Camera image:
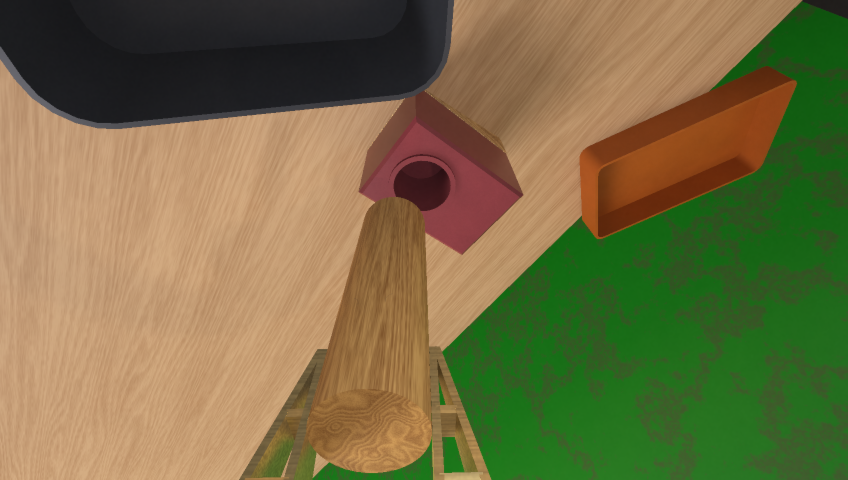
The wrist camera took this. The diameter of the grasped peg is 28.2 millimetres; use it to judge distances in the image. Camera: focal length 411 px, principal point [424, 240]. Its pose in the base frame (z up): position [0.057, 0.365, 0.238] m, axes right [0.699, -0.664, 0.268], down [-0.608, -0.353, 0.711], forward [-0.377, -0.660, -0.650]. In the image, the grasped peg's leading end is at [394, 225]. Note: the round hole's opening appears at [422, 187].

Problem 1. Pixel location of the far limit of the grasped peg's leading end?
[394, 252]
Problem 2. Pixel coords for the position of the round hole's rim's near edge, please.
[423, 160]
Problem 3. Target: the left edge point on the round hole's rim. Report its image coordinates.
[393, 186]
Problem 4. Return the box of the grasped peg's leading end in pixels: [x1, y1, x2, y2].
[363, 196, 424, 252]
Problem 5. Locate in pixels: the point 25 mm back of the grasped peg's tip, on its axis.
[391, 251]
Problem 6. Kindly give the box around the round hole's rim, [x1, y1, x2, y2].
[393, 160, 450, 211]
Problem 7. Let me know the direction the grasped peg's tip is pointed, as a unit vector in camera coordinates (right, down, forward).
[-0.01, -0.46, 0.89]
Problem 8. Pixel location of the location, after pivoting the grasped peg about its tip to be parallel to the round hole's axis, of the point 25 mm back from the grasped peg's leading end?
[392, 259]
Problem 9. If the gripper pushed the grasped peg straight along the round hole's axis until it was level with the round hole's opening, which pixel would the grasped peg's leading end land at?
[397, 177]
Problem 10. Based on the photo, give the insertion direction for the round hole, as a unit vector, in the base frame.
[0.04, -0.31, -0.95]
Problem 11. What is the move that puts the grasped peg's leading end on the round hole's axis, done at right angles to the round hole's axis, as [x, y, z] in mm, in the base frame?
[5.2, -13.1, 4.5]
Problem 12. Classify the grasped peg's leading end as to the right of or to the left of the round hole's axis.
left
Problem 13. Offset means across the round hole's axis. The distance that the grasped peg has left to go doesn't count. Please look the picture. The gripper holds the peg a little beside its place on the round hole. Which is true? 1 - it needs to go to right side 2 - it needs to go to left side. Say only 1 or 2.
1
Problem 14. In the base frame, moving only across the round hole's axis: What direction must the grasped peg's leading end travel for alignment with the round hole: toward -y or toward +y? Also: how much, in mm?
13.1 mm -y
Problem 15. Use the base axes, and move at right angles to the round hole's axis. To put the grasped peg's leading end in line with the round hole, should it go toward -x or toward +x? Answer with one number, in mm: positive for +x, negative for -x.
5.2
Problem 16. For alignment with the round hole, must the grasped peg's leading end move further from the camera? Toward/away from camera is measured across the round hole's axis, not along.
yes
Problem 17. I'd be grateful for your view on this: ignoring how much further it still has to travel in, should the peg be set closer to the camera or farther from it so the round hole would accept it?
farther
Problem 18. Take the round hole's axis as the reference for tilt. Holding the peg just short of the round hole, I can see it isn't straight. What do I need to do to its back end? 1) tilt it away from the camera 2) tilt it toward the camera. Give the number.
1
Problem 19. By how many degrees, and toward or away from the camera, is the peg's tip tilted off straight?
9 degrees, away from the camera.
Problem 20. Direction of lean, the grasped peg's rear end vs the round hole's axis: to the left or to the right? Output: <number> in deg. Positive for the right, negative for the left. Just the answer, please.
-1
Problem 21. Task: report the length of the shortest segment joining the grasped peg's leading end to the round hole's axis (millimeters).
14.8
